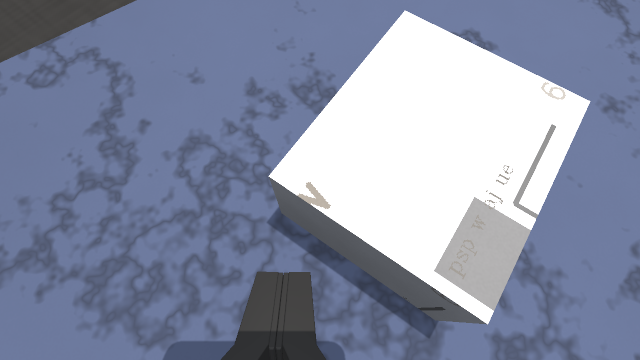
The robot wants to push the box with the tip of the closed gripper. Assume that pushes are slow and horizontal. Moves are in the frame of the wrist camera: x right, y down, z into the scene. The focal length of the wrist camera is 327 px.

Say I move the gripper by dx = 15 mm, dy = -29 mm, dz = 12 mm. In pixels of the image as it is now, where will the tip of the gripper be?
[330, 194]

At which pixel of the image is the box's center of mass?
[419, 162]

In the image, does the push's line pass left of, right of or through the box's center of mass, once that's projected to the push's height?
Left of it

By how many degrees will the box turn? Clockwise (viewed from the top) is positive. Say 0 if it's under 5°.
12
